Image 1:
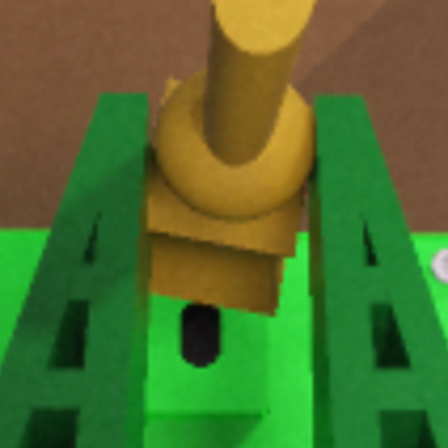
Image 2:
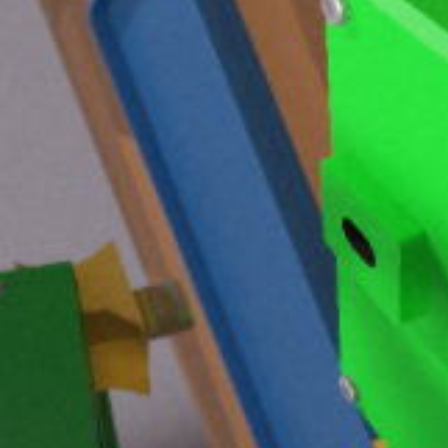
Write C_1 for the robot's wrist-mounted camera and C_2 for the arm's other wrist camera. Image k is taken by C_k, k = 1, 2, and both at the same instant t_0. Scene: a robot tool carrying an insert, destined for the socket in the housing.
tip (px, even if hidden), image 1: x=210, y=263
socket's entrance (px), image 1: x=200, y=332
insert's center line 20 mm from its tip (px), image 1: x=228, y=174
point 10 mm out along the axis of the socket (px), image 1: x=199, y=308
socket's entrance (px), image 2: x=358, y=242
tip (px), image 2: x=185, y=304
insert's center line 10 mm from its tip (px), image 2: x=115, y=321
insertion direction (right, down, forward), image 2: [0.93, -0.36, 0.06]
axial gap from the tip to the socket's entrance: 2.62 cm
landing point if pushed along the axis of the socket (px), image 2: x=359, y=235
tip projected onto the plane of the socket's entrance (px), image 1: x=212, y=334

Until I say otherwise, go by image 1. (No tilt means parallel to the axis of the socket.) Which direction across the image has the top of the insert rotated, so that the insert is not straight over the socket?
Right

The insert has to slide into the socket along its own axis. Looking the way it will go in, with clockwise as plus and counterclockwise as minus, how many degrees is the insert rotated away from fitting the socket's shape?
+9°

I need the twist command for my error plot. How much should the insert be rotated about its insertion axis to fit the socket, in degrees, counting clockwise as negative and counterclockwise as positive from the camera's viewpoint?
9°

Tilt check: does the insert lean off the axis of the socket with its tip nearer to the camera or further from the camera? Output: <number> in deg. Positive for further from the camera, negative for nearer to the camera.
-5

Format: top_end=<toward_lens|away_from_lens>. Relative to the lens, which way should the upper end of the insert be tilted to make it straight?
top_end=toward_lens

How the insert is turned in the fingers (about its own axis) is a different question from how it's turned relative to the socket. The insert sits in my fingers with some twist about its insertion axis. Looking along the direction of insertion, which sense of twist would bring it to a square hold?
Counterclockwise

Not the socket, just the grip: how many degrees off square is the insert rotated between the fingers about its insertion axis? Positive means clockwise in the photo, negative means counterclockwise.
9°

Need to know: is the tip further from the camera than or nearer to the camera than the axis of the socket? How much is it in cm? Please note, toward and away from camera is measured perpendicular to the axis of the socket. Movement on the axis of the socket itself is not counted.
0.02 cm nearer

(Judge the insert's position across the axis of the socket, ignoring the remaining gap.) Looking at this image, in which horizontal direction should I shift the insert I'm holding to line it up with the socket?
To the left.

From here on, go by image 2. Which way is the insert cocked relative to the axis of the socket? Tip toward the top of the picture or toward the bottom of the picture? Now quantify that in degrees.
8° down

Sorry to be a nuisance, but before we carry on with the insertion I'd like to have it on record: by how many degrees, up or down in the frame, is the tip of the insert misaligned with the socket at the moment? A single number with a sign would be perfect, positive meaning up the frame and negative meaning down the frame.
-8°

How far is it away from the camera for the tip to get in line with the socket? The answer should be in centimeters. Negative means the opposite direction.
0.13
